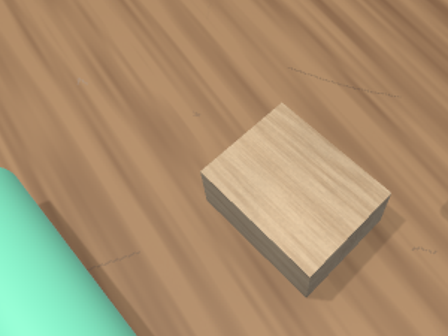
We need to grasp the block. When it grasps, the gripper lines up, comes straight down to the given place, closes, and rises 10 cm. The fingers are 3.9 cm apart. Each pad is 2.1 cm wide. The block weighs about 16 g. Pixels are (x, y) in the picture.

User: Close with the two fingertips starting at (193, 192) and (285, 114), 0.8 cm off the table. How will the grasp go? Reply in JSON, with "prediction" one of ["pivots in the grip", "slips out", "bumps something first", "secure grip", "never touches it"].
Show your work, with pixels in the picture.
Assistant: Way in: clear.
The fingers overlap it by 1.2 cm from their tips.
Width at the pads: 3.2 cm
Once gripped, the pads press on it head-on.
Weight: about 16 g
Center of mass: (293, 196), 1.8 cm horizontally from the middle of where it's gripped
The pads can hold that.
Answer: {"prediction": "secure grip"}
